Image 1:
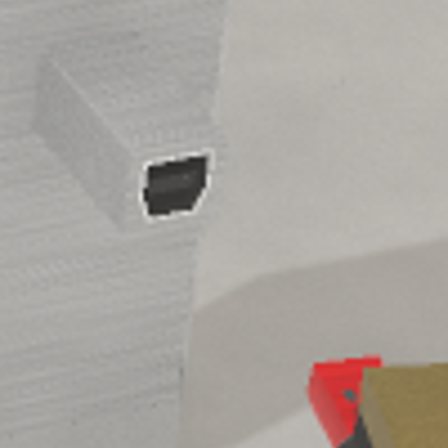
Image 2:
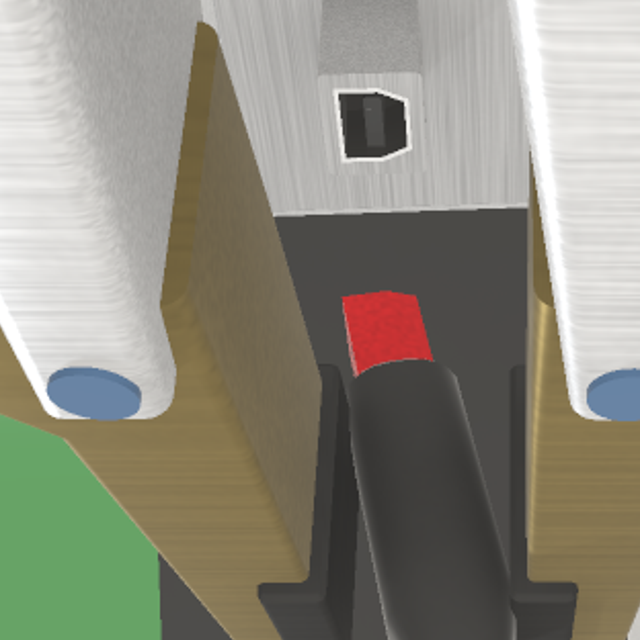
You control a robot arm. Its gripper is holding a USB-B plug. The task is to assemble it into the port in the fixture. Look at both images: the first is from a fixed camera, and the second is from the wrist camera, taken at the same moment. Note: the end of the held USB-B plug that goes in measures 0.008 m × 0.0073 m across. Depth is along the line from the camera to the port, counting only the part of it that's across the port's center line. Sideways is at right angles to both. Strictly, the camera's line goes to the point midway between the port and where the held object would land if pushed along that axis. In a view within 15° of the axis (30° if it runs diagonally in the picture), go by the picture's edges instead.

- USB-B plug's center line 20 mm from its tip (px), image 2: x=416, y=469
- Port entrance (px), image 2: x=374, y=125
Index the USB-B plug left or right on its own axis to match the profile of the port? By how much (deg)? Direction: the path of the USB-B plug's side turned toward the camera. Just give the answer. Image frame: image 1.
0 degrees
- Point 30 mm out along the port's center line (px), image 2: x=374, y=268
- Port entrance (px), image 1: x=175, y=186
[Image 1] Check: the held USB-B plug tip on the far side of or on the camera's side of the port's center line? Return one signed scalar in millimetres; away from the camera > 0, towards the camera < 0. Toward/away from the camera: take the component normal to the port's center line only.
1
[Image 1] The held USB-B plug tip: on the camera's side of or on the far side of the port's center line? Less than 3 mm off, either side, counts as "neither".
neither
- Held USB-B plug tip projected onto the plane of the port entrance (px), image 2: x=379, y=125
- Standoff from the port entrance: 39 mm
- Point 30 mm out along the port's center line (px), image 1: x=300, y=330
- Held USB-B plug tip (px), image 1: x=339, y=381
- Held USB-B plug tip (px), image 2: x=381, y=319
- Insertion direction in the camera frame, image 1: [-0.35, -0.42, 0.84]
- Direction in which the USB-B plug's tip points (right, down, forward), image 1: [-0.23, -0.55, 0.80]
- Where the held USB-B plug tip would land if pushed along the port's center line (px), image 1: x=174, y=191
